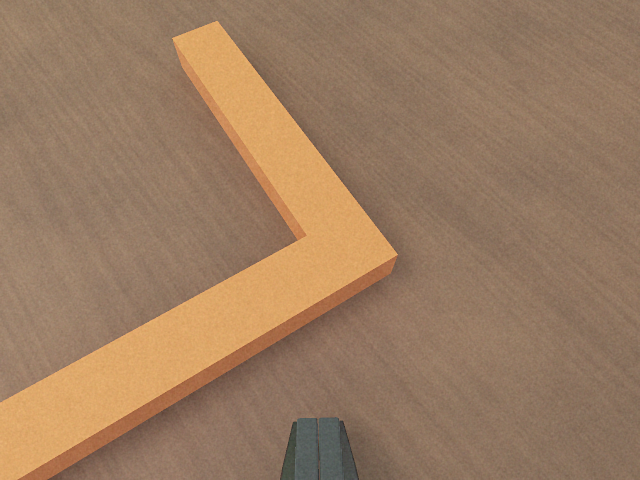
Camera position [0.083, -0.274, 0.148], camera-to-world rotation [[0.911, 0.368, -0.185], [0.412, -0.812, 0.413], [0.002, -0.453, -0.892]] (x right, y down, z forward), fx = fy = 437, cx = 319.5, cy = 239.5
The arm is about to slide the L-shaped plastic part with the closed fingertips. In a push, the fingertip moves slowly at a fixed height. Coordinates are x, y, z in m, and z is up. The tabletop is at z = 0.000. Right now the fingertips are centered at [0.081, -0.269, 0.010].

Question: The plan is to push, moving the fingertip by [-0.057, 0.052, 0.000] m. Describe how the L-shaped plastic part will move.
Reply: It slides along with almost no turn.
